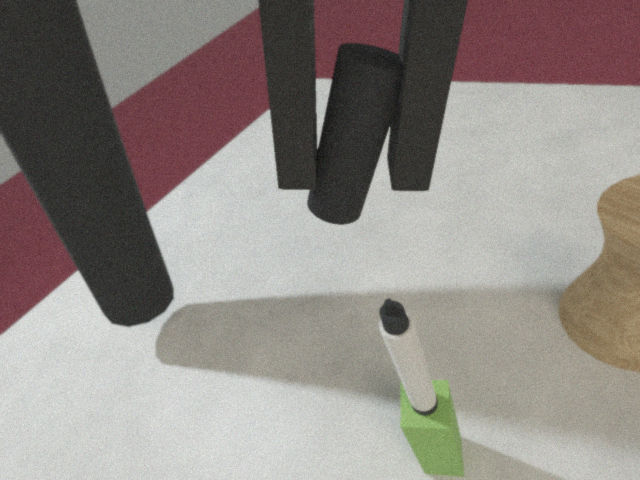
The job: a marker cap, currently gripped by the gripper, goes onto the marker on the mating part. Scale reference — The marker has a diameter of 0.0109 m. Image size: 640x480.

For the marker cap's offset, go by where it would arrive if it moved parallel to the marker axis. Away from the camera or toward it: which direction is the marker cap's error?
Toward the camera.

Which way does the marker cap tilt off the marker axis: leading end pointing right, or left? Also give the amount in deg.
30° left
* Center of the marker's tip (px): (388,301)
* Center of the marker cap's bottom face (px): (334,207)
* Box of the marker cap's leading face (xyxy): [306, 191, 361, 225]
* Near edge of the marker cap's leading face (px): (339,225)
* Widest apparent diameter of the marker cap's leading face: 55 px
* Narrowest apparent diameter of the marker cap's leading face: 32 px
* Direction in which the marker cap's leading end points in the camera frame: [-0.18, 0.72, 0.67]
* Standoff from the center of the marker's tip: 54.2 mm
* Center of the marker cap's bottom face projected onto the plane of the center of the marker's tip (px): (377,313)
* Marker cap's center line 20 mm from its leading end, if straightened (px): (309,148)
